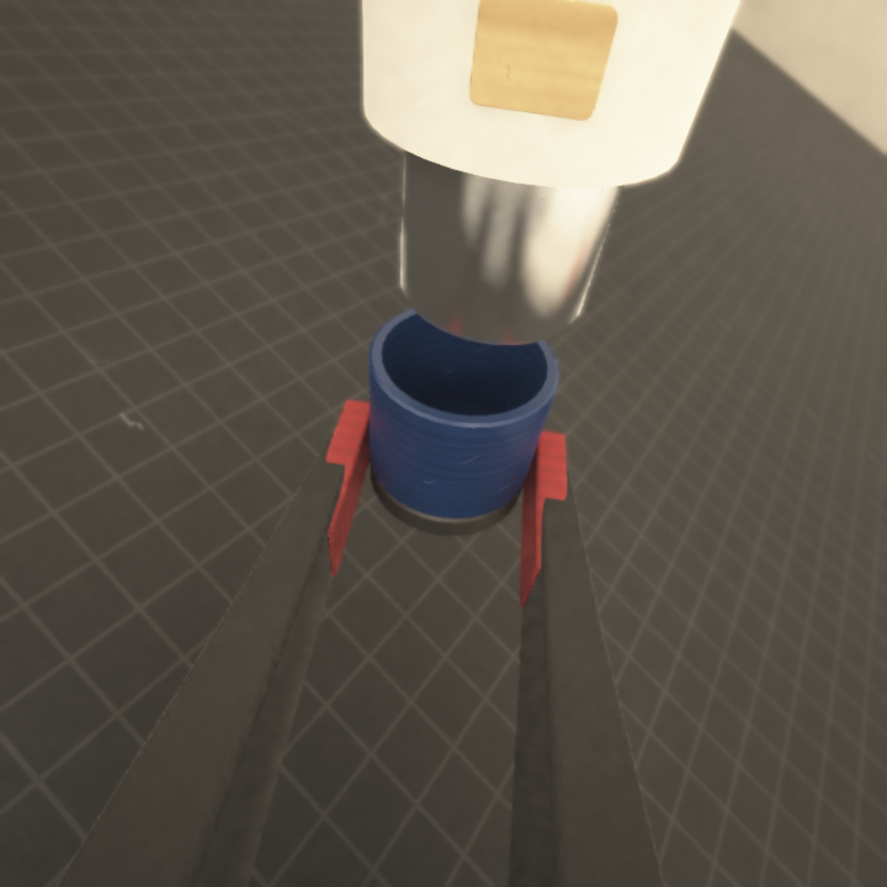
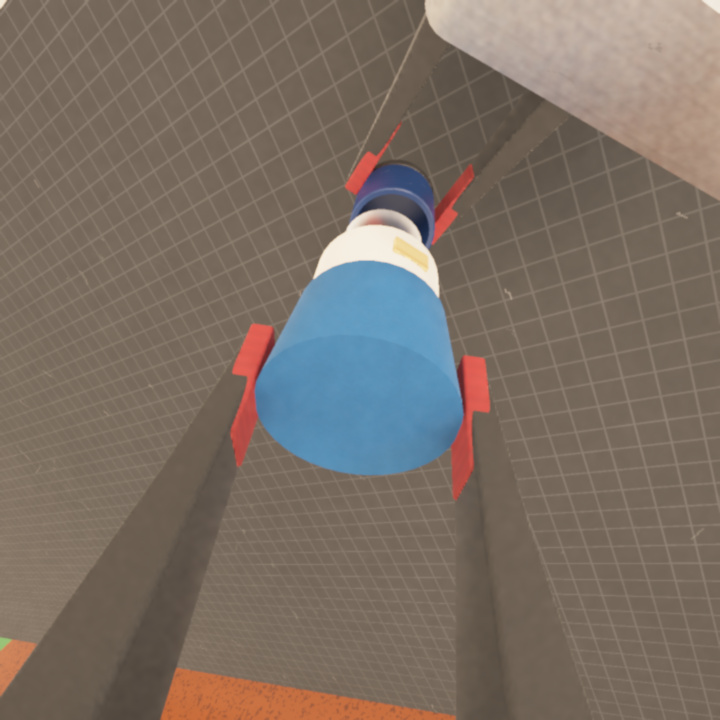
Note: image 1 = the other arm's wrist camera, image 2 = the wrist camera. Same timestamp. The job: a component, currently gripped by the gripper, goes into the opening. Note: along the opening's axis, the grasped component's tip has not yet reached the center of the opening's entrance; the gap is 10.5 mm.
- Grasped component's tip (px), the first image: (490, 291)
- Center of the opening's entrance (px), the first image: (465, 356)
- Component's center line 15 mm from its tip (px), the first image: (512, 171)
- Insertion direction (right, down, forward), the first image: [-0.10, 0.66, 0.74]
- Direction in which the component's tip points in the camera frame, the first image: [-0.09, 0.67, 0.74]
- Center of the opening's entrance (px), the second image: (391, 231)
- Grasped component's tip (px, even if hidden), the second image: (382, 246)
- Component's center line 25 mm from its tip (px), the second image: (375, 292)
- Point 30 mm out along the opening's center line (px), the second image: (385, 281)
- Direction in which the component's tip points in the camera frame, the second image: [0.11, -0.67, 0.73]
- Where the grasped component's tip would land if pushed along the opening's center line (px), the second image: (384, 230)
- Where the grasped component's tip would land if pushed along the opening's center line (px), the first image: (479, 354)

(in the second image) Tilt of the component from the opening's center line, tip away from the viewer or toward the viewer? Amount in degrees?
0 deg

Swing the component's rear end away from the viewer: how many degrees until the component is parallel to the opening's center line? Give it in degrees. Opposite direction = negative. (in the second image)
0

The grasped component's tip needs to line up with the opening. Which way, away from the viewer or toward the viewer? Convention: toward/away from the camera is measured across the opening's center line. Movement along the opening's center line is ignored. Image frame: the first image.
Toward

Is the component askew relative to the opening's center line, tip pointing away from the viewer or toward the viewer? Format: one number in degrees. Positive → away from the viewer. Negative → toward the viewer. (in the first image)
0
